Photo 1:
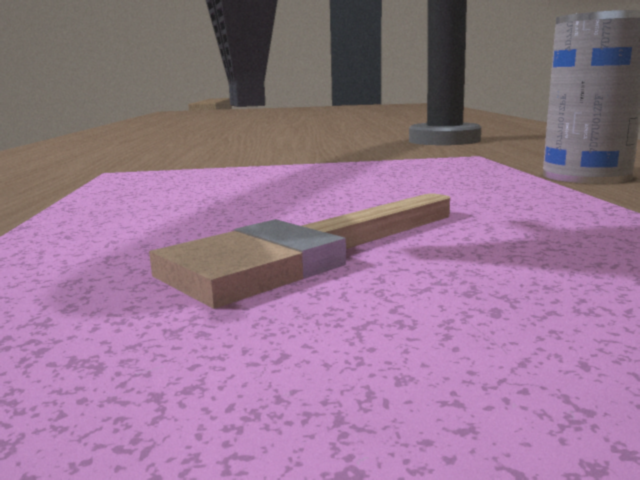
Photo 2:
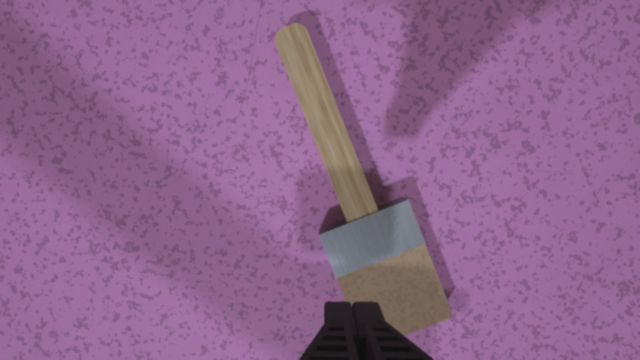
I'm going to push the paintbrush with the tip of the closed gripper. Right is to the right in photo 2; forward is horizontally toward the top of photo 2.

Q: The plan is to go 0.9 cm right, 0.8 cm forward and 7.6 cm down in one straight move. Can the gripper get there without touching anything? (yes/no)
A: no
